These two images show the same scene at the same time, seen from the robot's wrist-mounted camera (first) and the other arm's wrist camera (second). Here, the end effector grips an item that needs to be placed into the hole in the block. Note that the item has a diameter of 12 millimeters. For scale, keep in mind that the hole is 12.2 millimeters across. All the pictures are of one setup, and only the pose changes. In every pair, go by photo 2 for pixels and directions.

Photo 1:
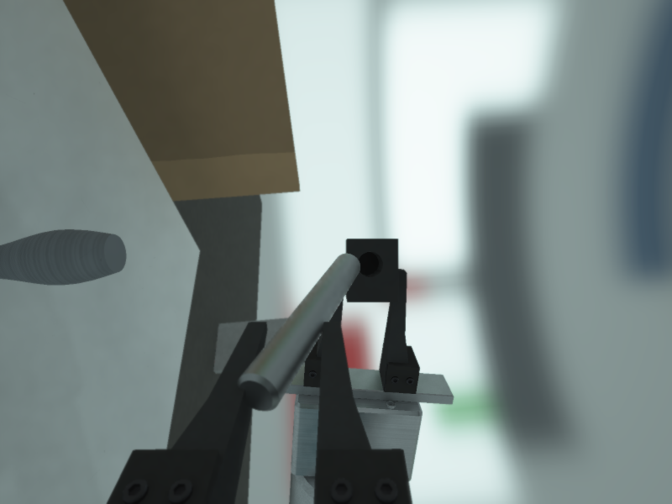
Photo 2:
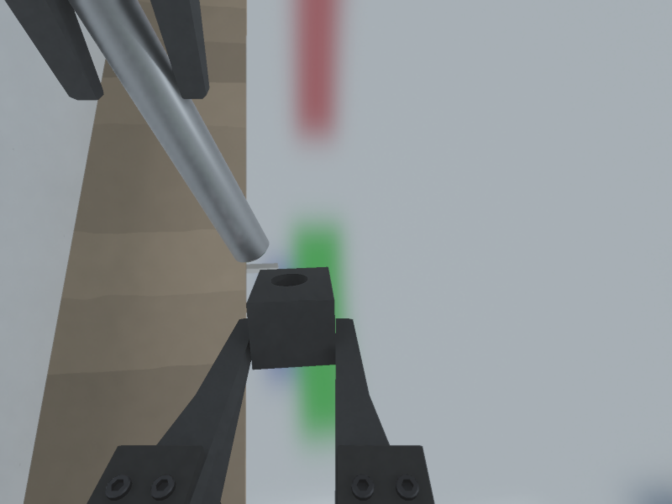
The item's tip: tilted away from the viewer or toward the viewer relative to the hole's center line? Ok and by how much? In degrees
20 degrees away
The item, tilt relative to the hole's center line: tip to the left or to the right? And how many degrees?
21 degrees right
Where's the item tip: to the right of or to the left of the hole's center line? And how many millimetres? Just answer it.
10.7 mm left
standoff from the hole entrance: 9.7 mm

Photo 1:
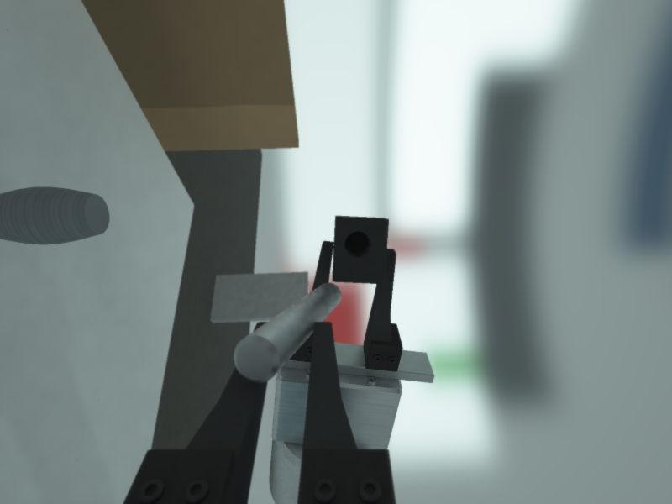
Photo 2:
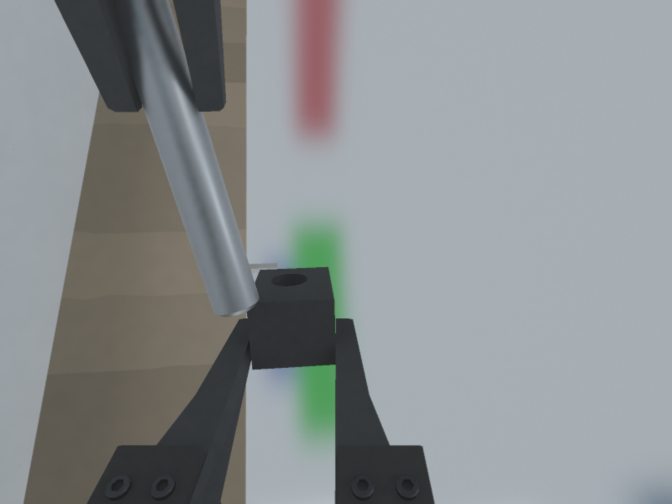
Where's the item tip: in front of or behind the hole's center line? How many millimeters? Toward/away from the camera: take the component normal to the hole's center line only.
22.2 mm in front
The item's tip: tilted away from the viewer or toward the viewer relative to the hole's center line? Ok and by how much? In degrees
4 degrees toward
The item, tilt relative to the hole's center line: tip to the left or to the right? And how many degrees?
11 degrees right
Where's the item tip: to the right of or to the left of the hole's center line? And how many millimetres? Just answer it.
15.2 mm left
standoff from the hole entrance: 1.1 mm

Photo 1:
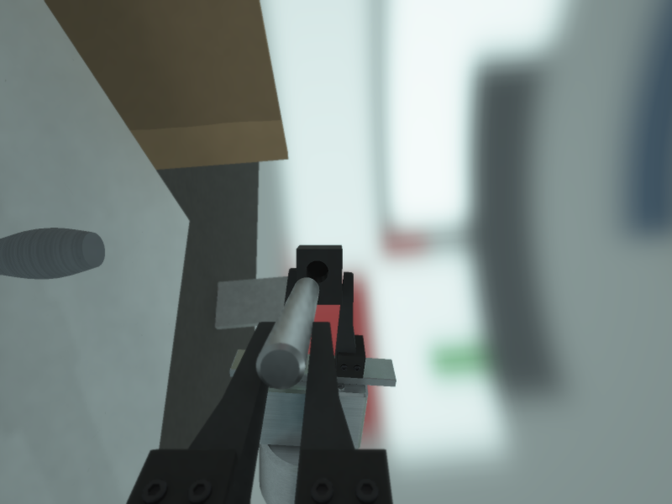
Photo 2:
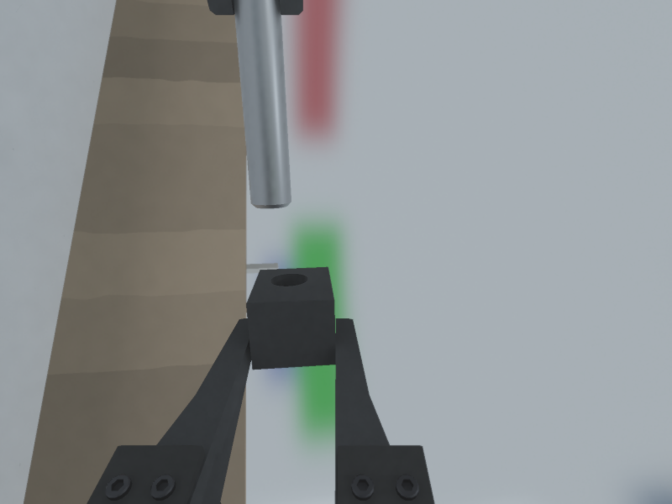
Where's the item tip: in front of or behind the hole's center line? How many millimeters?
3.5 mm in front
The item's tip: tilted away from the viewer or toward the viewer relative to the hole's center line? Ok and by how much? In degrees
0 degrees
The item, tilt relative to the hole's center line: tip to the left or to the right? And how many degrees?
0 degrees
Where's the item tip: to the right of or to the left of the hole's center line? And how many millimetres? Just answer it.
4.0 mm left
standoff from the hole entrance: 24.7 mm

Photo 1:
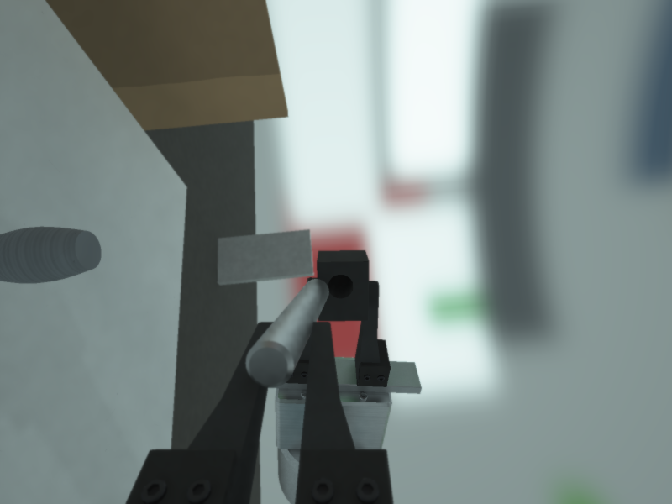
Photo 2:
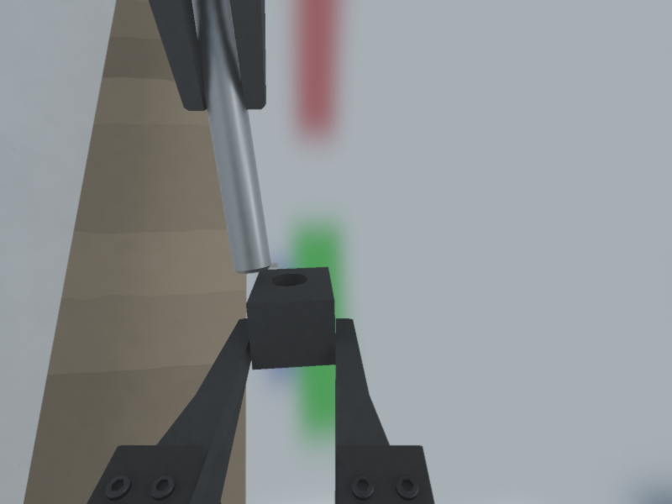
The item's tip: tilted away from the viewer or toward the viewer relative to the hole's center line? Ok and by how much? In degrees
9 degrees toward
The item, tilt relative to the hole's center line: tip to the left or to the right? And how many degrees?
4 degrees right
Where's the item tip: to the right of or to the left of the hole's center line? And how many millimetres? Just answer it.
11.3 mm left
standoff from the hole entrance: 3.8 mm
